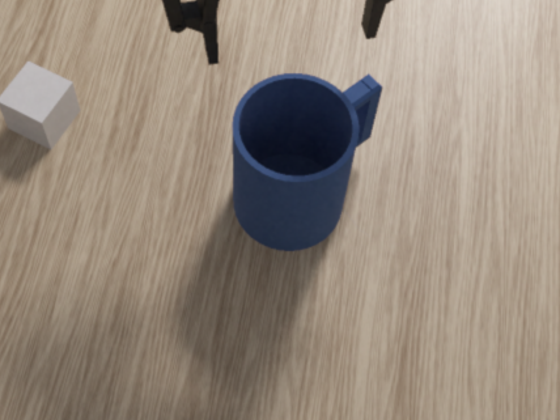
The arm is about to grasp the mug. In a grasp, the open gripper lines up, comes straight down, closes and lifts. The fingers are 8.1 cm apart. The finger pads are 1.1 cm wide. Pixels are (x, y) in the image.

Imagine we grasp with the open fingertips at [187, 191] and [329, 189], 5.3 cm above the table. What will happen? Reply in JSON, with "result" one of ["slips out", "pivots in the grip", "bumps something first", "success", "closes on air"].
{"result": "bumps something first"}
